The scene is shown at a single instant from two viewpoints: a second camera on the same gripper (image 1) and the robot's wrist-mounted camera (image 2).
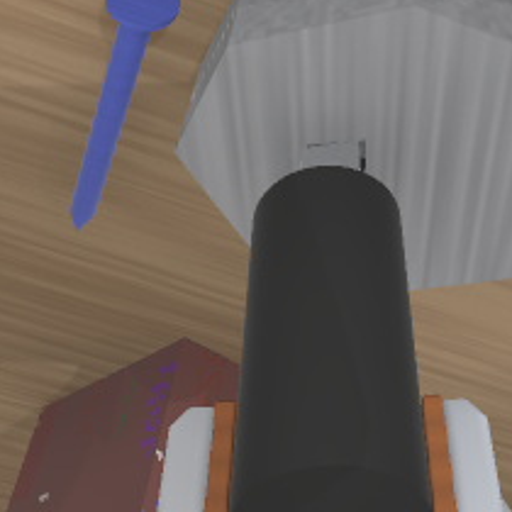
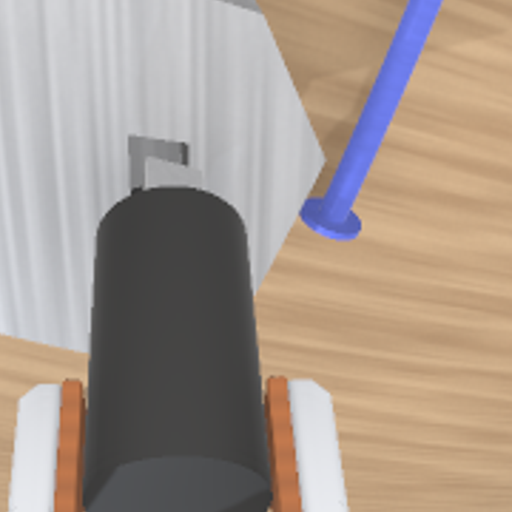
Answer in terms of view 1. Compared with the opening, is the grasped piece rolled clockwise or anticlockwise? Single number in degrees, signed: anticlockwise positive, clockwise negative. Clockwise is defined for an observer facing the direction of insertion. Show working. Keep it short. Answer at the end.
Across its tip, its midline runs from [300, 171] to [351, 174]
Matched to the opening, that would run from [300, 172] to [352, 172]
So it's rolled about 5° clockwise
Answer: -5
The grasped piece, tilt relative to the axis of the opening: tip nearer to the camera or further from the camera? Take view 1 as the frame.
Further
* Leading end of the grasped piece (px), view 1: [326, 172]
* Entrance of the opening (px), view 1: [336, 167]
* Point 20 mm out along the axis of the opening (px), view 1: [313, 341]
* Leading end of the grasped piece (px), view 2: [170, 190]
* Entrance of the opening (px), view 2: [159, 174]
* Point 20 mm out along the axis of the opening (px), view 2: [188, 289]
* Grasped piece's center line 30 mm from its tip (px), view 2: [175, 428]
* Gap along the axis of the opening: 1.6 mm
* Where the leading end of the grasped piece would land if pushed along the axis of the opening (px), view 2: [168, 182]
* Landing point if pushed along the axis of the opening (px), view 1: [327, 160]
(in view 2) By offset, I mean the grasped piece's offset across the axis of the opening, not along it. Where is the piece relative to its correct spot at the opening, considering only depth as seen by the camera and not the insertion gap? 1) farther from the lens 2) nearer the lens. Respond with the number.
1
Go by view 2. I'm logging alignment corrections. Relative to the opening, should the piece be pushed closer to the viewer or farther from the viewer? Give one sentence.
It should be pushed closer to the viewer.
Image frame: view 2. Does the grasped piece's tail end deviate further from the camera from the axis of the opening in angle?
Yes
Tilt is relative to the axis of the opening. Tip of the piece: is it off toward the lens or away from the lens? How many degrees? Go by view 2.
Toward the lens, 10°
